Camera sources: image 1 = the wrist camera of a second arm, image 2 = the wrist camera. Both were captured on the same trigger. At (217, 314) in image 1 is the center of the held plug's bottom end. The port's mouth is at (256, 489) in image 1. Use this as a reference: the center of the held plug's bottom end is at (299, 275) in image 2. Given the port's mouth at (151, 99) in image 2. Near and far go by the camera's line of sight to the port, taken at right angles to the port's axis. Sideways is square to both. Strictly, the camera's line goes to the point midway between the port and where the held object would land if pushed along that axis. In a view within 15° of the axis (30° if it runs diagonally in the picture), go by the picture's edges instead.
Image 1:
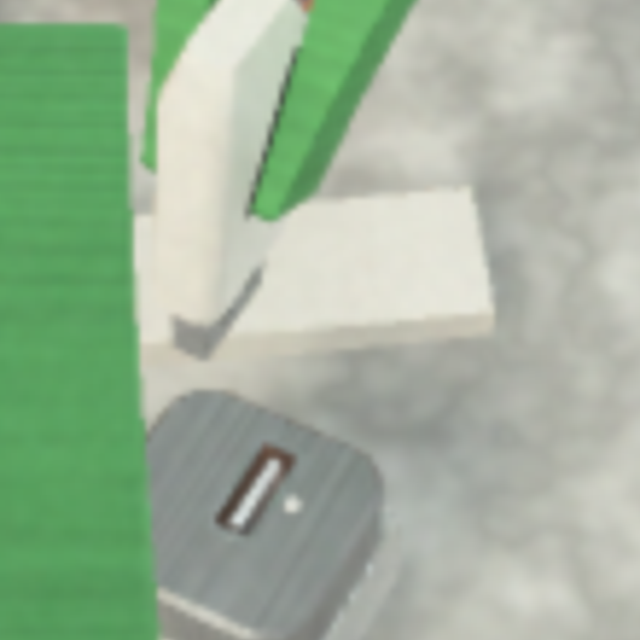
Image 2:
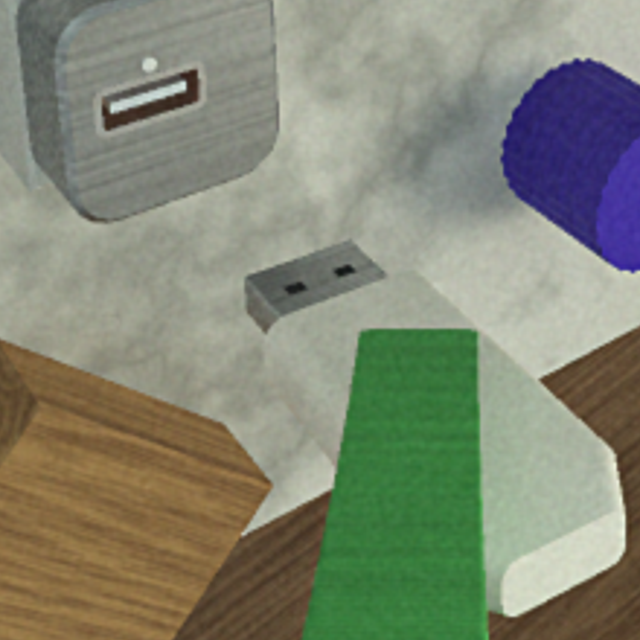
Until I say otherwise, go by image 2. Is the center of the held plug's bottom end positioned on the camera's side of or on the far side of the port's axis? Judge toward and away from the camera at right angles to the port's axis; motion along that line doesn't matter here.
Far side
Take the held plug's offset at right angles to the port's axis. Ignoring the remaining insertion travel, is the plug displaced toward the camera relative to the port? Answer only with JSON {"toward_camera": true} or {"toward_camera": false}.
{"toward_camera": false}
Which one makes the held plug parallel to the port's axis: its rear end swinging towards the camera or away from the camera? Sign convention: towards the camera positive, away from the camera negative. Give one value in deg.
-5
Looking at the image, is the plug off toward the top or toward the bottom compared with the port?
It's off toward the bottom of the image.
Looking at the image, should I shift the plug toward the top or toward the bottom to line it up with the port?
Shift it toward the top of the image.
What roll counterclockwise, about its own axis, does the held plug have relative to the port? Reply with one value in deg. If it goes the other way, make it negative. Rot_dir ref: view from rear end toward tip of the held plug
0
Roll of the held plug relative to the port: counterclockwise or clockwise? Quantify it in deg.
0 deg
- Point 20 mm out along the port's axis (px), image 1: (251, 418)
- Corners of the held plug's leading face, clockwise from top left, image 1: (227, 266), (263, 282), (206, 364), (169, 346)
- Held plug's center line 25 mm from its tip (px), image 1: (226, 187)
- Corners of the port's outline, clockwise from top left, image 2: (100, 97), (197, 67), (200, 101), (103, 131)
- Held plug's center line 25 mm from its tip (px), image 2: (406, 390)
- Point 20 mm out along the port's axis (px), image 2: (218, 162)
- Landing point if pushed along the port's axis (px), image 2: (149, 127)
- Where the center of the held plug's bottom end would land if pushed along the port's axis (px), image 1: (230, 473)
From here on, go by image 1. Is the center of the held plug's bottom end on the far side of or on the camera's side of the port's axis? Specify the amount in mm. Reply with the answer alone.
2.8 mm to the far side
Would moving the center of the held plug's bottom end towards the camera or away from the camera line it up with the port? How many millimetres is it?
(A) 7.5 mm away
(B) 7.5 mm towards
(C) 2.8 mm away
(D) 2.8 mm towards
D
